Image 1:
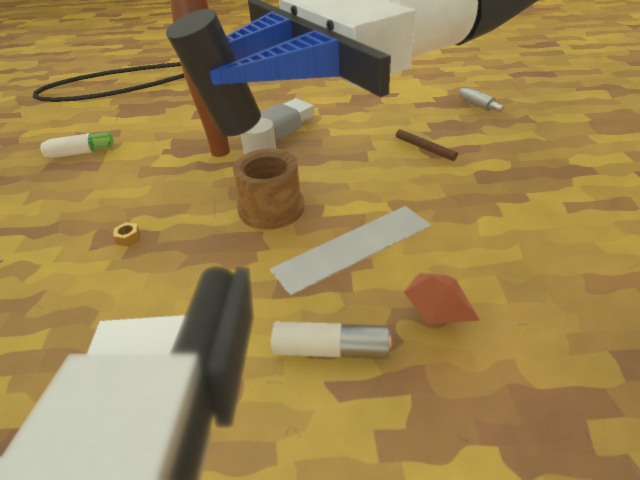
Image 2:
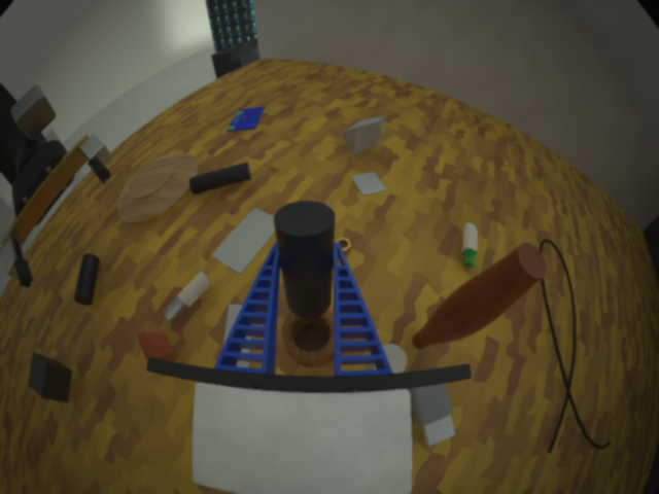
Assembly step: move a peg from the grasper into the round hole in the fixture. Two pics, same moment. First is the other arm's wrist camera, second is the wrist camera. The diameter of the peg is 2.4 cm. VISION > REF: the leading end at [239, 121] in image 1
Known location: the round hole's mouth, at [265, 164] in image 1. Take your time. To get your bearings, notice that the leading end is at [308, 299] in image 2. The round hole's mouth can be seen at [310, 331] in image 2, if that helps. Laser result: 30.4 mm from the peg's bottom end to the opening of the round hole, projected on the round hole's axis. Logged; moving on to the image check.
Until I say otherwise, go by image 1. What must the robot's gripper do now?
Tilt the peg's rear end 15° to the right and 6° away from the viewer, pivoting on its leading end. Move the peg 10 mm to the right and 4 mm away from the viewer. Then slide it straight in.
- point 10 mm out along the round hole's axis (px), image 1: [263, 149]
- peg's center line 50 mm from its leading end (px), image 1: [194, 30]
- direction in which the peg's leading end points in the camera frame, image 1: [0.28, 0.62, 0.73]
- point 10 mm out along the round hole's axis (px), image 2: [309, 328]
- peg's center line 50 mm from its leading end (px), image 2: [304, 223]
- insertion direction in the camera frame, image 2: [0.00, 0.50, 0.87]
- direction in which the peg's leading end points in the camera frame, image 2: [-0.01, 0.72, 0.70]
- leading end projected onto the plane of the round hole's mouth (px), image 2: [311, 315]
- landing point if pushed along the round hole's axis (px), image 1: [248, 170]

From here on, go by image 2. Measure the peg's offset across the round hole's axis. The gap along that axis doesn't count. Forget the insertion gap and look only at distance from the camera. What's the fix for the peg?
Move it toward the camera.

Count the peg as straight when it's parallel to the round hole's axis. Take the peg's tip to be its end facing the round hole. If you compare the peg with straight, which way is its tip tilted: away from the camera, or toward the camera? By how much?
Toward the camera, 15 degrees

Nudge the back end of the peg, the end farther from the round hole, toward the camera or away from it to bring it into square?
Toward the camera
